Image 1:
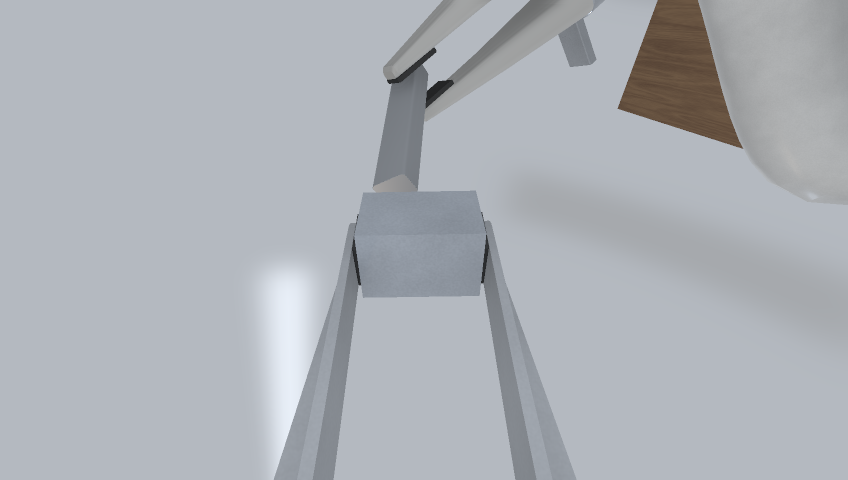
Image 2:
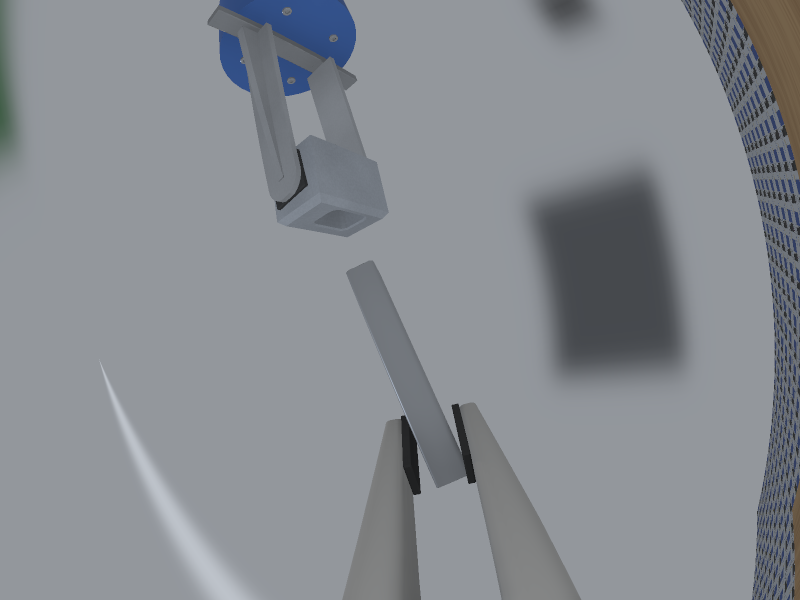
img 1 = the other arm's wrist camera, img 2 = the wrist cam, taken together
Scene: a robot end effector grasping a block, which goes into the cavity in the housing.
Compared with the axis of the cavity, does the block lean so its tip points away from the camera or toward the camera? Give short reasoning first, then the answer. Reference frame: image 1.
Tip at (395, 189)
50 mm back along its center line: (405, 113)
If it were straight, that would be at (399, 140)
The difference has a component of 28.8 px toward the camera
At about 1.98 px/mm, that's 28.8 / 1.98 = 14.5 mm
Its tail end leans asin(14.5 / 50) = 17° that way, so its tip points away from the camera
So: away

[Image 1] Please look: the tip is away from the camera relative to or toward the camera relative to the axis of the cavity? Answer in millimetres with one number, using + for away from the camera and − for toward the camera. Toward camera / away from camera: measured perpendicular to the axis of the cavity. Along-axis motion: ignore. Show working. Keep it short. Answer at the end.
Image 1: tip at (395, 189), cavity at (417, 215)
Image 2: tip at (363, 274), cavity at (339, 221)
Let g be the gap along the axis, d the offset away from image 1's camera, and s the offset to the right in image 1
s ≈ -8.8 mm
In image 1 it looks 10.9 mm out along the axis: 0.54 g - 0.84 d - 0.05 s = 10.9
In image 2 it looks 22.4 mm out along the axis: 0.92 g + 0.28 d - 0.28 s = 22.4
Solving: g = 21.3 mm, d = 1.2 mm
So: +1.2

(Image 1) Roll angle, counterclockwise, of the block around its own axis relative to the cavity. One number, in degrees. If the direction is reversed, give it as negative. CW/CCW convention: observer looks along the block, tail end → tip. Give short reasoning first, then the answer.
Across its tip, its midline runs from (379, 195) to (411, 182)
Matched to the cavity, that would run from (375, 188) to (414, 189)
So it's rolled about 31° clockwise
So: -31

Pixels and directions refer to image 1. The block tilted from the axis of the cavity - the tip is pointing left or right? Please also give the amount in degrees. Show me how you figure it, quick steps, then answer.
Tip at (395, 189)
50 mm back along its center line: (405, 113)
If it were straight, that would be at (399, 140)
The difference has a component of 5.6 px right
At about 2.03 px/mm, that's 5.6 / 2.03 = 2.8 mm
Its tail end leans asin(2.8 / 50) = 3° that way, so its tip points left
So: left, 3°

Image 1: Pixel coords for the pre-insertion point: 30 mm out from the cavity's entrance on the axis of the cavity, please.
(416, 177)

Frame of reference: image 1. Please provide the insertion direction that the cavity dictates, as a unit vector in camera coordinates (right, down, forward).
[0.01, 0.61, -0.79]

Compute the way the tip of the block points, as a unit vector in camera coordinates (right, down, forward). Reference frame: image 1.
[-0.07, 0.81, -0.58]

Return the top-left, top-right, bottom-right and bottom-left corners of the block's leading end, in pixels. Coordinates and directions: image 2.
(344, 271), (372, 258), (381, 276), (356, 287)

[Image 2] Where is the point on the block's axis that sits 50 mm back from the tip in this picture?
(414, 389)

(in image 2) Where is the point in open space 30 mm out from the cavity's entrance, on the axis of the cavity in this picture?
(354, 293)

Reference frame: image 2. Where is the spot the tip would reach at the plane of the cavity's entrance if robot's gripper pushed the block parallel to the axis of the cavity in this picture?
(353, 225)

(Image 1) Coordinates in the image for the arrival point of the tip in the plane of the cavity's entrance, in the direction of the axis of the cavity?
(392, 218)
